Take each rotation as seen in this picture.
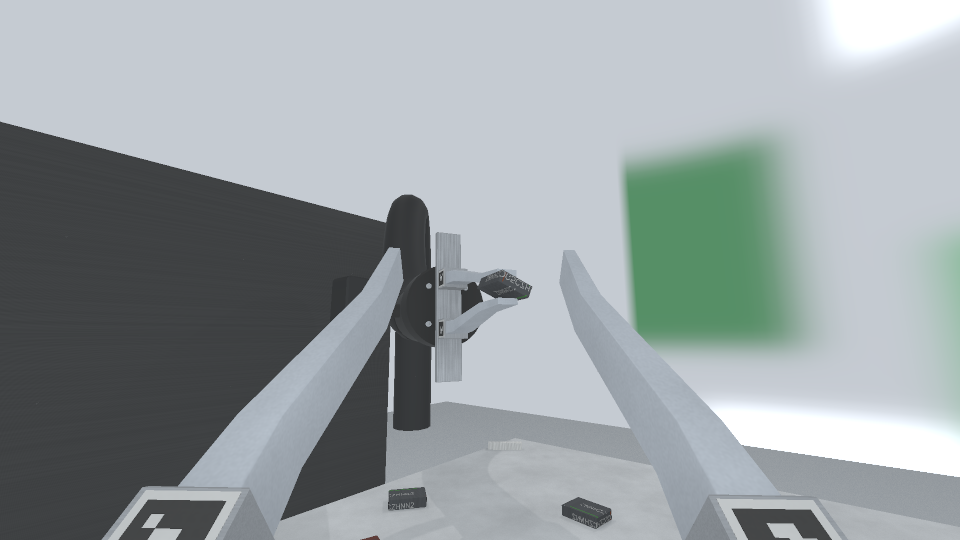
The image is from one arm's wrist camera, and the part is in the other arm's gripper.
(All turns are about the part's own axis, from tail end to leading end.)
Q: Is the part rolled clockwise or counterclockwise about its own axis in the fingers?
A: clockwise
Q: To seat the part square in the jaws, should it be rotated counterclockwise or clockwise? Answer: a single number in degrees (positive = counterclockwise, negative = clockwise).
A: 25
